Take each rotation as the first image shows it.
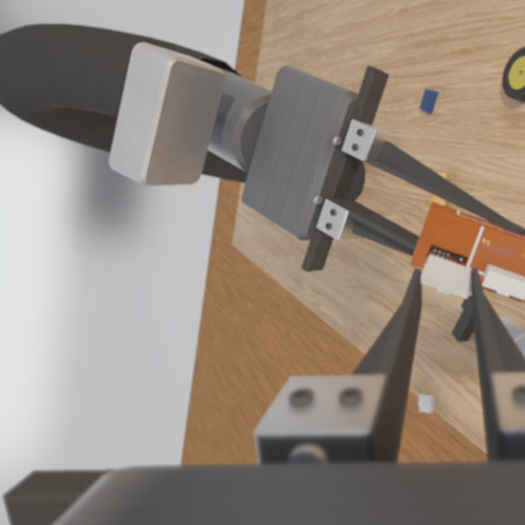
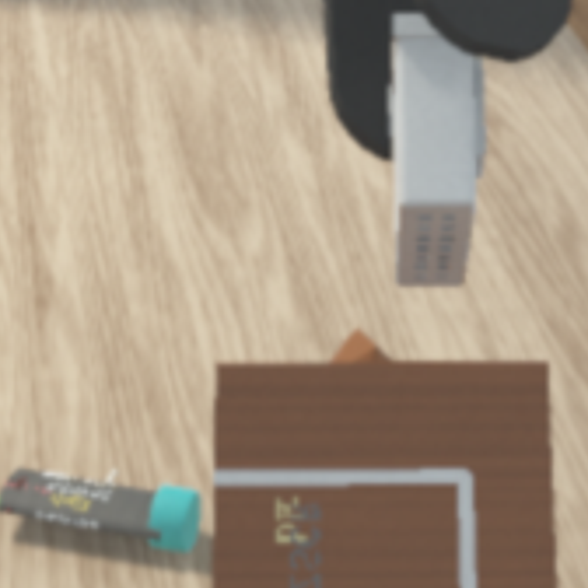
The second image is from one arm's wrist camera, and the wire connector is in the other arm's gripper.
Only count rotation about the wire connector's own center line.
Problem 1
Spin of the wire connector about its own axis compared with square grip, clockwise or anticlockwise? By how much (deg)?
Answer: 21° clockwise
